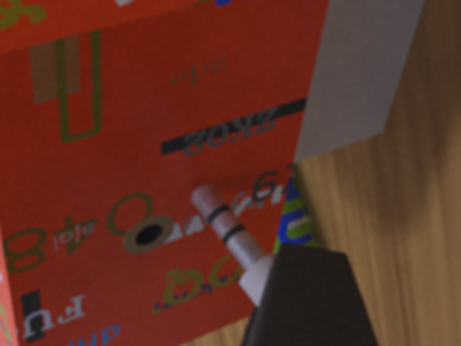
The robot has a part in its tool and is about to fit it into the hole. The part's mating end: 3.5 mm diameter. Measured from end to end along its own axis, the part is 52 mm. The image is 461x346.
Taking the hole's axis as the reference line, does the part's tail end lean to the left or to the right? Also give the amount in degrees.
4° right
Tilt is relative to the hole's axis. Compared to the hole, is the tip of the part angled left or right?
Left.
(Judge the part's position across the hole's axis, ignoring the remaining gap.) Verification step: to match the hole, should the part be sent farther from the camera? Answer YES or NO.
YES
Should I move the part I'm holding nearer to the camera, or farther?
I should move it farther.
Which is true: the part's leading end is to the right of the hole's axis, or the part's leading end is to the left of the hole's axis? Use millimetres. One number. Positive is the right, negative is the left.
9.0
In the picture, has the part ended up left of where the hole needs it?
No
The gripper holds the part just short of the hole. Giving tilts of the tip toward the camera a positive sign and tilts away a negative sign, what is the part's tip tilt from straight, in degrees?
+9°
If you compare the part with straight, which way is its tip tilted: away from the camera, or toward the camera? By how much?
Toward the camera, 9 degrees
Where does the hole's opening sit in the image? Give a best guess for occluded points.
[149, 234]
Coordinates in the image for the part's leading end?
[199, 190]
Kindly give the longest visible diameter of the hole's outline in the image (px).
31
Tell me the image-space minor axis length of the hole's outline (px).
17
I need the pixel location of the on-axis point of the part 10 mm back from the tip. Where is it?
[243, 246]
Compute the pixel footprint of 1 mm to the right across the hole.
7.4
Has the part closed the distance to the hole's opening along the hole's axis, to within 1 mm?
Yes
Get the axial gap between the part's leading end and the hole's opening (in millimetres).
0.3
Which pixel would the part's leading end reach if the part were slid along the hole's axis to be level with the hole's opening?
[198, 188]
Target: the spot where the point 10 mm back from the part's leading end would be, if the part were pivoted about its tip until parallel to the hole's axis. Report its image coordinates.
[236, 244]
